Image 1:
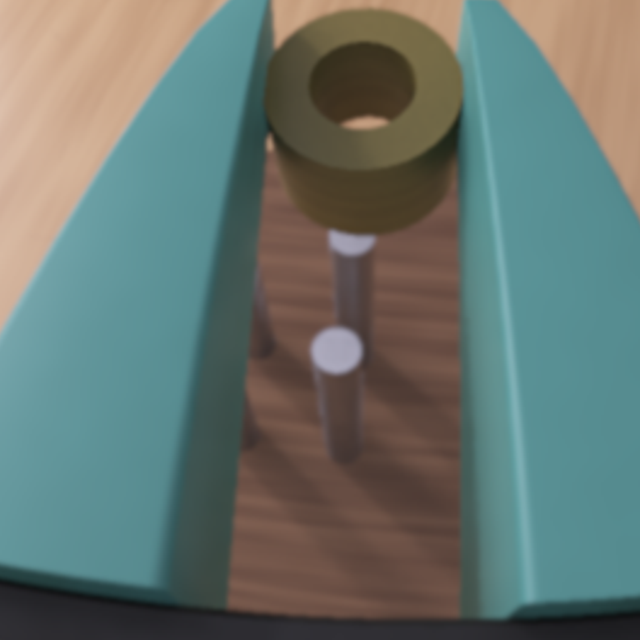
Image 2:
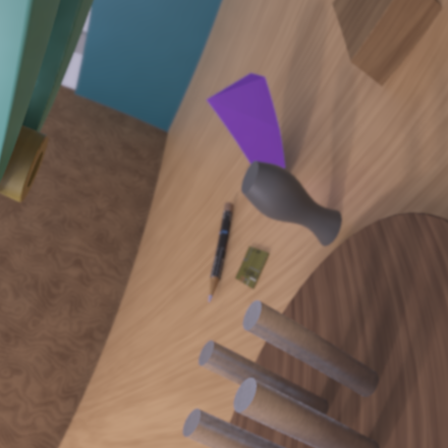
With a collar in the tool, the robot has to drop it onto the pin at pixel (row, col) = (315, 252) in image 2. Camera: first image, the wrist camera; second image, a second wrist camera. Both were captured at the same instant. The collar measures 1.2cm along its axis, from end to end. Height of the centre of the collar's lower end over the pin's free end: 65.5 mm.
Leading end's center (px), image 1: (367, 157)
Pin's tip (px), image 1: (336, 350)
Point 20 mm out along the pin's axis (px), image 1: (332, 296)
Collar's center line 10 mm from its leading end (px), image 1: (363, 97)
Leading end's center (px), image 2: (35, 169)
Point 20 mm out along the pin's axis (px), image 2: (189, 282)
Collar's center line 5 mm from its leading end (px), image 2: (16, 161)
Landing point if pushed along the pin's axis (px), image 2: (268, 282)
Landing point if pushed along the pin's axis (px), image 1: (367, 392)
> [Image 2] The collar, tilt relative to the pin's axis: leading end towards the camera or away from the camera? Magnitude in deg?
Away, 3.2°
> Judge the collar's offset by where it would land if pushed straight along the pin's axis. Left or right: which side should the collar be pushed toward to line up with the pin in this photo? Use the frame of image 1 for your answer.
left
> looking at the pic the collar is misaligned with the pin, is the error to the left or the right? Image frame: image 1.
to the right
